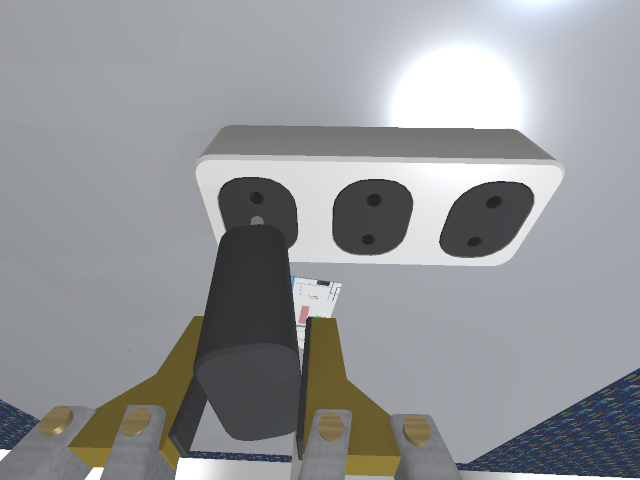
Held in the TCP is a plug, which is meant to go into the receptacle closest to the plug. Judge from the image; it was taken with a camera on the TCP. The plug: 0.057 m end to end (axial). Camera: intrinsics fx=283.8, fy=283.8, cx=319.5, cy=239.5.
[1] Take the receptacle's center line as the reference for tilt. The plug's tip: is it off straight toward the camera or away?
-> Away, by 8°.

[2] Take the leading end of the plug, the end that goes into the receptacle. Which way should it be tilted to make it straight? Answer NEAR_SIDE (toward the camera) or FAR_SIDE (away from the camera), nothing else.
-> NEAR_SIDE

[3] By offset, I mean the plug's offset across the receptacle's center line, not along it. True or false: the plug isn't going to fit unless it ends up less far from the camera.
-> True

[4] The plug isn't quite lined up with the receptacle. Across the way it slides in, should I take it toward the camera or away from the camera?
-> toward

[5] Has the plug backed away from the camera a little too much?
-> Yes

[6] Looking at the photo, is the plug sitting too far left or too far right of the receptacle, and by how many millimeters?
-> Too far right, 3.0 mm

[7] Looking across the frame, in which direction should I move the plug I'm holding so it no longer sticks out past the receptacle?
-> To the left.

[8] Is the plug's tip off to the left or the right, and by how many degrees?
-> The left, 8°
